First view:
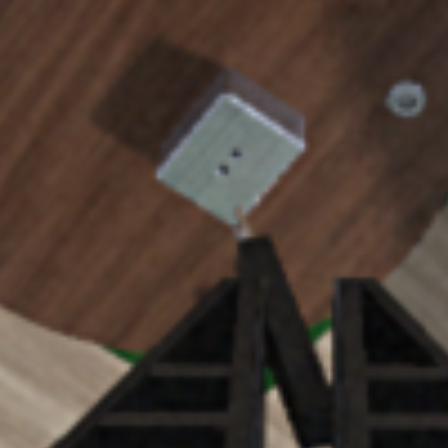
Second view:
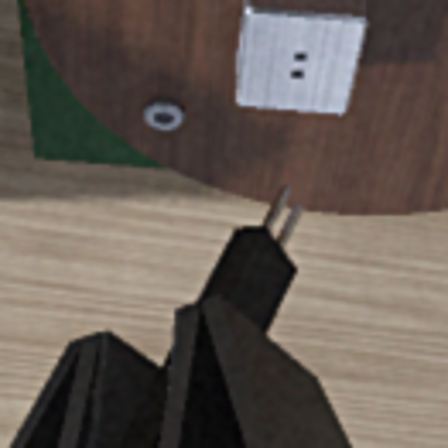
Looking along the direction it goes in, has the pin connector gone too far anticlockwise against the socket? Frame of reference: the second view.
Yes

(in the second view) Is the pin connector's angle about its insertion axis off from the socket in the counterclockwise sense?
Yes.

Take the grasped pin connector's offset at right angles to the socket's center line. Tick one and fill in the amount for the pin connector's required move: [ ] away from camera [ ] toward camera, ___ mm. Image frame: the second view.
Toward camera, 2 mm

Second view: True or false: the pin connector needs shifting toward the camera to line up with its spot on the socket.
True

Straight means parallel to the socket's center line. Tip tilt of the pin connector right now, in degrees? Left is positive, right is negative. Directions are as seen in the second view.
-21°

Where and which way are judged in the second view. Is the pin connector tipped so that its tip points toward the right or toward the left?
Its tip points toward the right.

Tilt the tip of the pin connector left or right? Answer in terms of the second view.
Left
